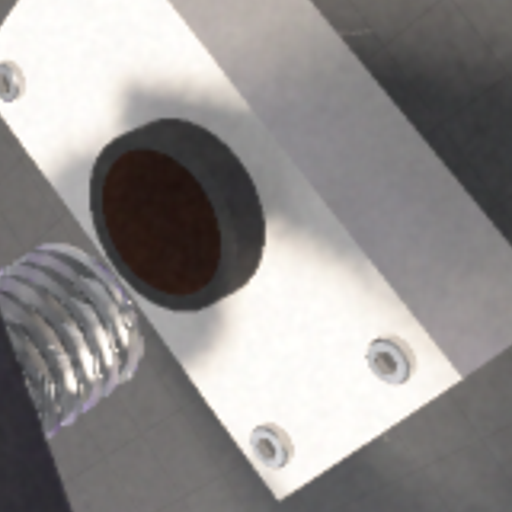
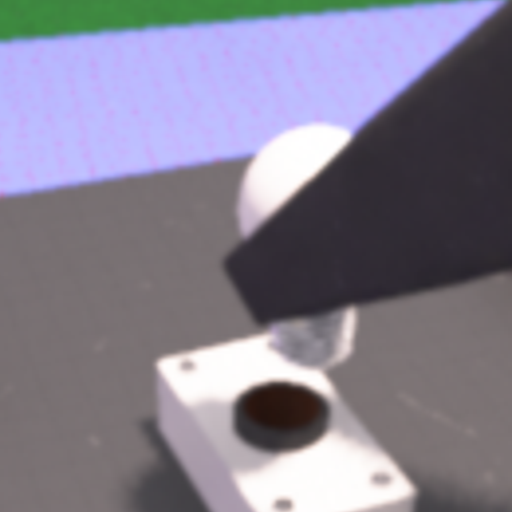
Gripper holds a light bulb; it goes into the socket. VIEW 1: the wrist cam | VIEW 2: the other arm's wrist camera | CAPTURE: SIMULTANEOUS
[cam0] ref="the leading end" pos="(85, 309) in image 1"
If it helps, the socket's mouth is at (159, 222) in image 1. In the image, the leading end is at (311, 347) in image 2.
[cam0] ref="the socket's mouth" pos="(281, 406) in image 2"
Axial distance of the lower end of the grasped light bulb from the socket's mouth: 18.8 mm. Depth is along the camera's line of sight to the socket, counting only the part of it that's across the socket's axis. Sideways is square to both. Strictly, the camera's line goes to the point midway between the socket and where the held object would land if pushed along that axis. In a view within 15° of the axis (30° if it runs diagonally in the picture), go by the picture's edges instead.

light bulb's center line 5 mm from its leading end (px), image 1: (52, 333)
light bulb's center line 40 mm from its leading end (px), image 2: (314, 187)
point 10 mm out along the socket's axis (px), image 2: (284, 370)
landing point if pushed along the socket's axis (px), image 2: (305, 417)
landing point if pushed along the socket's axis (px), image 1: (202, 248)
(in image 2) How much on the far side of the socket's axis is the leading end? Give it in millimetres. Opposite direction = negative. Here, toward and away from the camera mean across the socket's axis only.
-3.5
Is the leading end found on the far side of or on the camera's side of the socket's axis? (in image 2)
camera's side
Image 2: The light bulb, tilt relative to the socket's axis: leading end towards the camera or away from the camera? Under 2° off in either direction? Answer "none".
away
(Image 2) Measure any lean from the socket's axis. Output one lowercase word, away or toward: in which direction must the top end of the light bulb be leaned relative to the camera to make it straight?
away
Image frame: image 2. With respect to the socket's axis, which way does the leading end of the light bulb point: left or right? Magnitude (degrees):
right, 3°
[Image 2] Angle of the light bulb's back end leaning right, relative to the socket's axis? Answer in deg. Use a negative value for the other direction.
-3
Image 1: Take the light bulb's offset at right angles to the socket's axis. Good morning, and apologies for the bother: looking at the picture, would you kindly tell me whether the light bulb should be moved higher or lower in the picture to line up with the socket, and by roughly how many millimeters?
Higher, by 4.8 mm
